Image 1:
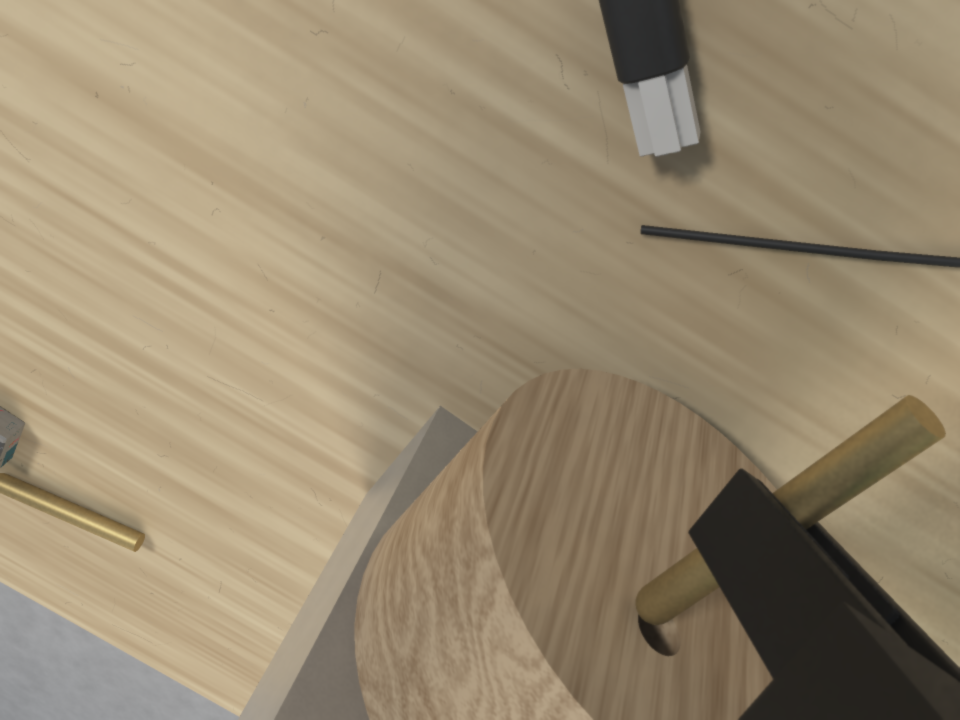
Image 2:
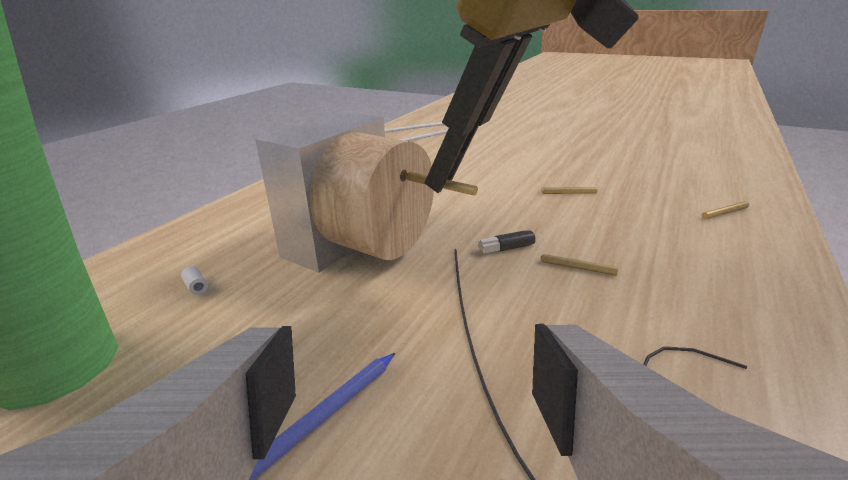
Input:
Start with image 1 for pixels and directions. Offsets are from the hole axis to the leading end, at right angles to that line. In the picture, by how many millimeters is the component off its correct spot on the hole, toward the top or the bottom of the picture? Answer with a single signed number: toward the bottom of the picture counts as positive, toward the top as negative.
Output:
-4 mm

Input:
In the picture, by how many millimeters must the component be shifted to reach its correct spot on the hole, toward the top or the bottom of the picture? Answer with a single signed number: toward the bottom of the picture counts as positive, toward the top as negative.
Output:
+4 mm

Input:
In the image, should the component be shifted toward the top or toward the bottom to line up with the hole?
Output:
Toward the bottom

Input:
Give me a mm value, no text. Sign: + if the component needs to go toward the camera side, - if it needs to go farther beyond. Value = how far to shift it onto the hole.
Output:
-1

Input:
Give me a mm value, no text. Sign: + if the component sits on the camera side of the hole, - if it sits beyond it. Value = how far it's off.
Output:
1
